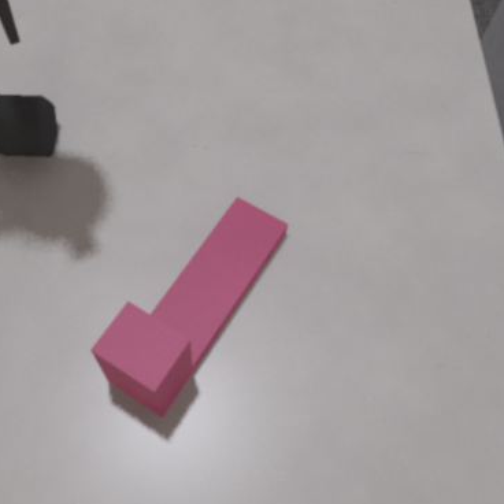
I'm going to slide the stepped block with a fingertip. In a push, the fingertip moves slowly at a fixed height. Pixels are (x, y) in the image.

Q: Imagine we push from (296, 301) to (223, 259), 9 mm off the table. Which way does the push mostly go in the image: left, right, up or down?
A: left

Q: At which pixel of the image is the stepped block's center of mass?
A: (178, 323)

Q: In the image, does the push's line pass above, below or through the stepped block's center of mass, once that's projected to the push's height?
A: Above it

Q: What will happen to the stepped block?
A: It slides, and turns counterclockwise by about 20° (seen from above).
